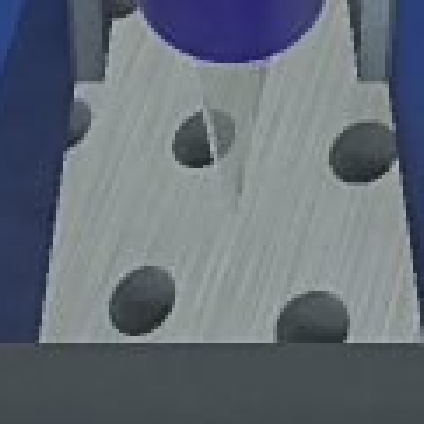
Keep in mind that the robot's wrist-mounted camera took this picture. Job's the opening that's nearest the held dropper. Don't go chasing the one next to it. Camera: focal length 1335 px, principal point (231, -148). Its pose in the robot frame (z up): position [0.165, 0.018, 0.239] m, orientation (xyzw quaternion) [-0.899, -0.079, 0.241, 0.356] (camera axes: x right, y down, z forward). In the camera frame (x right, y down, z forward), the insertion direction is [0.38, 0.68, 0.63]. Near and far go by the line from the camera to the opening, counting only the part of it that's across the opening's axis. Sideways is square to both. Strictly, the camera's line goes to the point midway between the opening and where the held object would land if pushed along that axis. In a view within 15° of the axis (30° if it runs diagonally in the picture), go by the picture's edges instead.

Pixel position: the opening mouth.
(311, 327)
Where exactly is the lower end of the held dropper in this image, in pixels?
(231, 206)
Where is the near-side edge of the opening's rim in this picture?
(333, 356)
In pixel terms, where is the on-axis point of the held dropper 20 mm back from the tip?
(231, 136)
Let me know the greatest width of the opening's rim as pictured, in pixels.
81 px
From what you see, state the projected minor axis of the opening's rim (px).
70 px
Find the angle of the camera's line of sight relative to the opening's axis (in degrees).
33°
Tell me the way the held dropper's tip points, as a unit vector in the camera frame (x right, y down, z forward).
[0.00, 0.61, 0.79]
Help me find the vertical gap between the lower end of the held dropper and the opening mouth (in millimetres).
31 mm
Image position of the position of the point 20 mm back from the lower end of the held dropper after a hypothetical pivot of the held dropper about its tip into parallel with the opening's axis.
(167, 119)
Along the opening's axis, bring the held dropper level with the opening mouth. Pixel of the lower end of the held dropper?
(312, 316)
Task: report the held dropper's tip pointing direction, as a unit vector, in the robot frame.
[-0.41, 0.03, -0.91]
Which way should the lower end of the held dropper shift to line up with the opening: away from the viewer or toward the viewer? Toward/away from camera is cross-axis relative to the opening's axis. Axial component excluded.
toward
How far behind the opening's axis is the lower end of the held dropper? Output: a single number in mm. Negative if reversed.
1
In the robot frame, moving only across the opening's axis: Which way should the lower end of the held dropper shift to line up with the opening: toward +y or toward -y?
-y
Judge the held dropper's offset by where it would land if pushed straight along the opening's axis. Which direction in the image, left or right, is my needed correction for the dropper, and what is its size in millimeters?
Left, 1 mm
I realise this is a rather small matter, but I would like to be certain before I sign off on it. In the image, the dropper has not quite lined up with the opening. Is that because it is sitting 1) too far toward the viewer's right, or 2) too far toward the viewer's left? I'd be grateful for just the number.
1
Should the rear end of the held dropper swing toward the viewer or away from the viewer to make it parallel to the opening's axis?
away
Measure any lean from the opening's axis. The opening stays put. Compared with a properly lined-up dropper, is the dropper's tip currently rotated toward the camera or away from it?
The tip is rotated 20° away from the camera.
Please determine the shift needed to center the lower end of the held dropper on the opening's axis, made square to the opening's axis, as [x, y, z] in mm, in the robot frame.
[0.4, -1.6, 0.0]
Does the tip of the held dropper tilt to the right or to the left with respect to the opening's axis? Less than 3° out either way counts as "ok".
left
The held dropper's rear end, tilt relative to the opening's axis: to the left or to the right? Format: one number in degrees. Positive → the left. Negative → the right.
-14
